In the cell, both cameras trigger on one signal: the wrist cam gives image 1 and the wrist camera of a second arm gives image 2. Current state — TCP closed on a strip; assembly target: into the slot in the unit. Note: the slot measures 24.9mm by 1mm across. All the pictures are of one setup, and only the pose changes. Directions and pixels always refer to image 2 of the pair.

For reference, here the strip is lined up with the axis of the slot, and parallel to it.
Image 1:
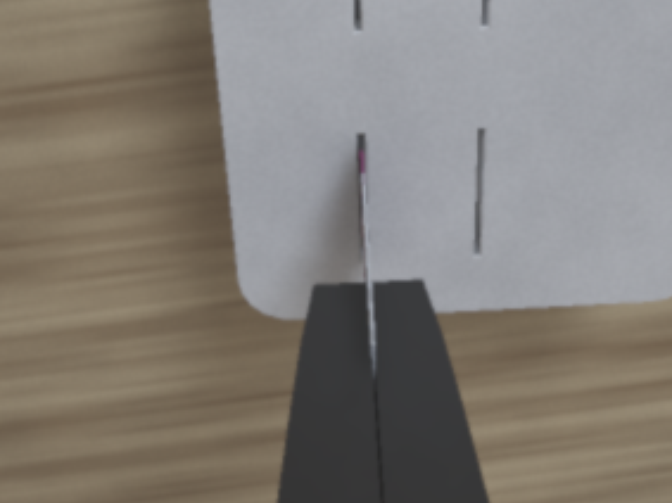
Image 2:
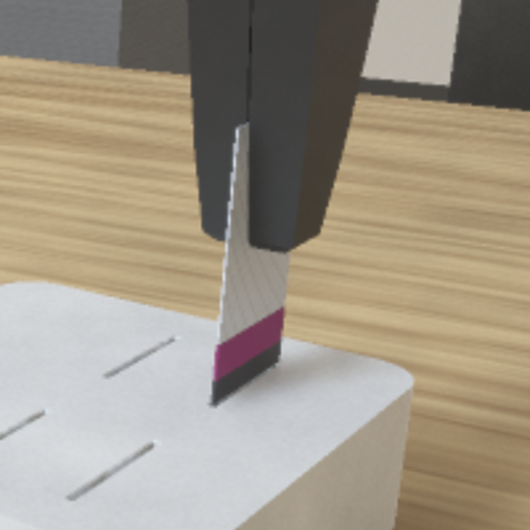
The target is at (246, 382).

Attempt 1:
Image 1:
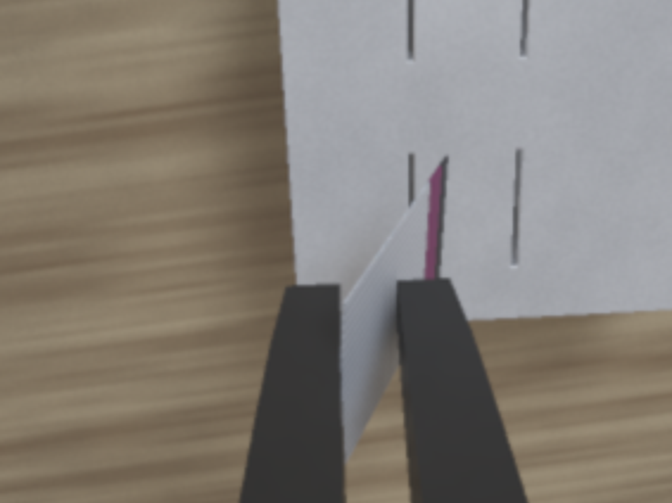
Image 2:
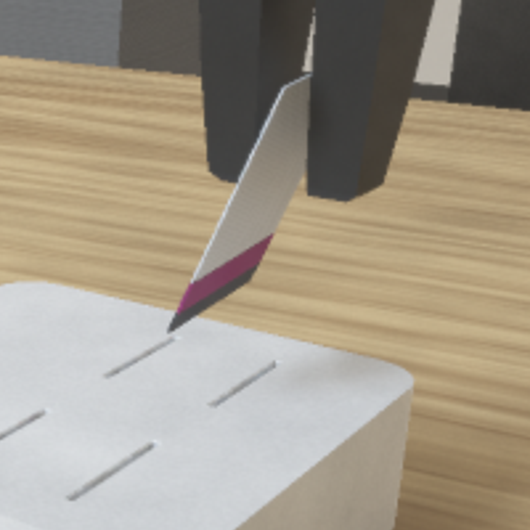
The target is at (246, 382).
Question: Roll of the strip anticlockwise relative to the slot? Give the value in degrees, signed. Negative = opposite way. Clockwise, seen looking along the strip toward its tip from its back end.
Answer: -3
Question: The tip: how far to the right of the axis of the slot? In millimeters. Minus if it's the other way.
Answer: -6.7
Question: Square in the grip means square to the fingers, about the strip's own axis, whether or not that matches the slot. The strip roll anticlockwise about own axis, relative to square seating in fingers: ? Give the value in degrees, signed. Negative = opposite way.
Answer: -4
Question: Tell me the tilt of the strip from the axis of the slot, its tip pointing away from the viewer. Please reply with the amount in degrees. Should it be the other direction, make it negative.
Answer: 16
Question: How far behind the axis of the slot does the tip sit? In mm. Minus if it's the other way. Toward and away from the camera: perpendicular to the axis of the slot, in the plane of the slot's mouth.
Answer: -5.7
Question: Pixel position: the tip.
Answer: (209, 305)
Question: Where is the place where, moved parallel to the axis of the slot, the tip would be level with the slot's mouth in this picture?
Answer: (202, 391)
